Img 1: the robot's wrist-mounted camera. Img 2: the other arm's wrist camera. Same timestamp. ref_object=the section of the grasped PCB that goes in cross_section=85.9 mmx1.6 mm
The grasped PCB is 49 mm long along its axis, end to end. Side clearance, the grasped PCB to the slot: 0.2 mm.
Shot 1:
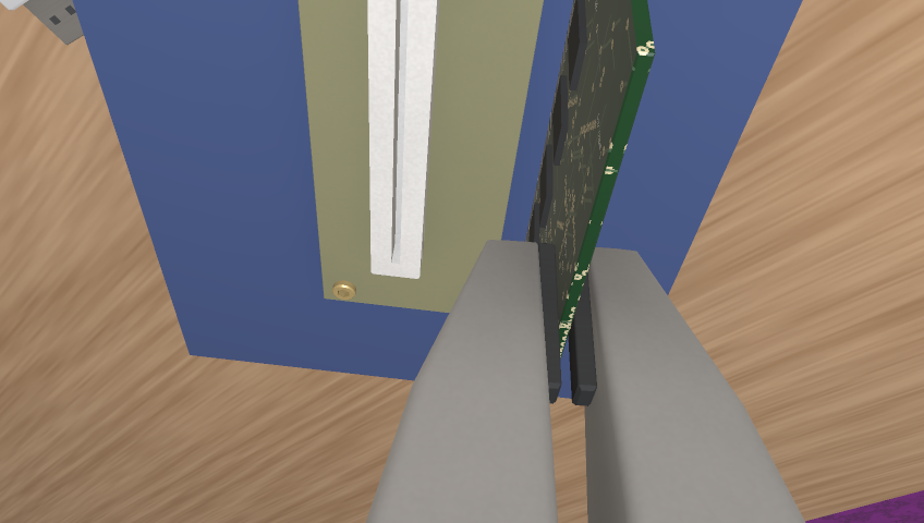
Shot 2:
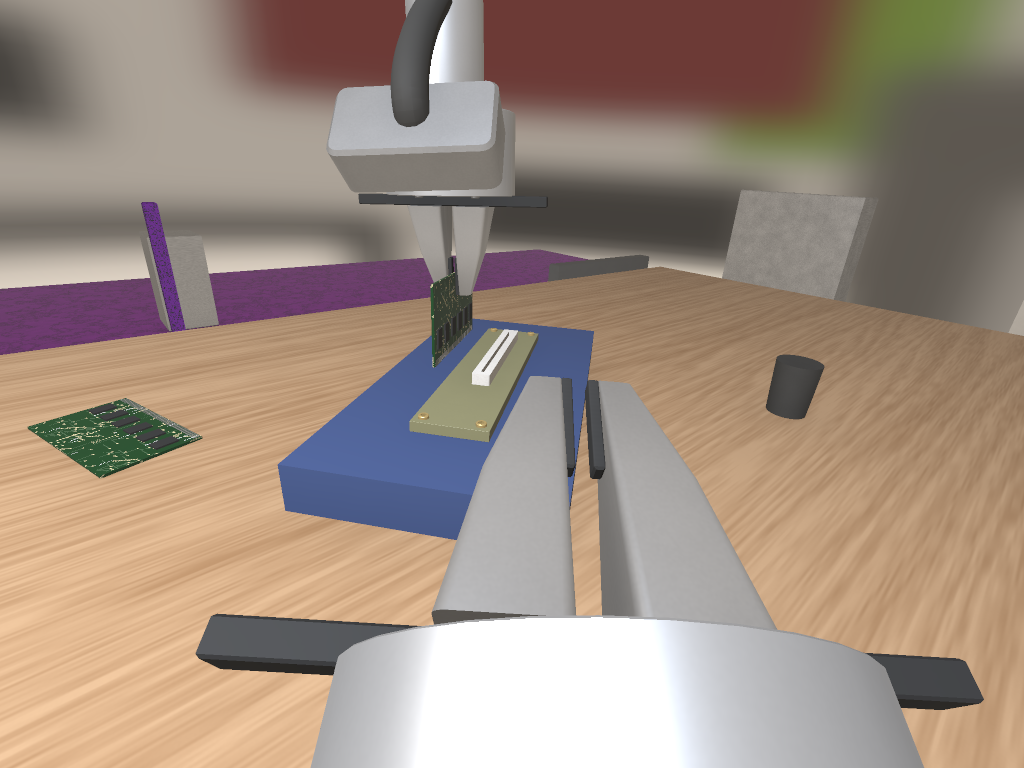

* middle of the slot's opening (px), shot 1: (399, 111)
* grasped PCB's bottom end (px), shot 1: (559, 91)
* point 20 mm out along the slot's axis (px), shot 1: (383, 188)
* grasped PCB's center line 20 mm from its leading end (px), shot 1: (561, 173)
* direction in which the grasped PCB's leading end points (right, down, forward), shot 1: [0.07, -0.77, 0.64]
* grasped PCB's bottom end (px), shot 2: (454, 346)
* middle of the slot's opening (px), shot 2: (498, 349)
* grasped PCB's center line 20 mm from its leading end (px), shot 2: (454, 317)
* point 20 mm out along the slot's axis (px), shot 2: (499, 321)
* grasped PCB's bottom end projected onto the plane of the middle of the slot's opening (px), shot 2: (454, 349)
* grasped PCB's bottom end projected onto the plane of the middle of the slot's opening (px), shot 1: (559, 82)
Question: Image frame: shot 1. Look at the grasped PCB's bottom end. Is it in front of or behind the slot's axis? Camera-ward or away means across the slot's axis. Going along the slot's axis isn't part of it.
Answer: in front
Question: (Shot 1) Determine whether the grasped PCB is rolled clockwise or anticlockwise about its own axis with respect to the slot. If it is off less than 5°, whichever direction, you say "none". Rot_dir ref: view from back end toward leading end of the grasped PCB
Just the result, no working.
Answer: none
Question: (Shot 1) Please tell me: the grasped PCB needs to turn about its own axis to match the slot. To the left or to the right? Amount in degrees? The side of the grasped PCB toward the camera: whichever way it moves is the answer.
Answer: 1° right
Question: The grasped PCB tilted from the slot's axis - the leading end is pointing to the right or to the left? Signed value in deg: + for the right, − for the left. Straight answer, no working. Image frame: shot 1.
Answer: -1
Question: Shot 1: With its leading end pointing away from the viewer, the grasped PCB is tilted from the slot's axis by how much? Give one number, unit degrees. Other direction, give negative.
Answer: -1
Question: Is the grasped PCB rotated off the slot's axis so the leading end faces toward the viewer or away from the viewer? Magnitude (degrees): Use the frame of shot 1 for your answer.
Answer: 1° toward
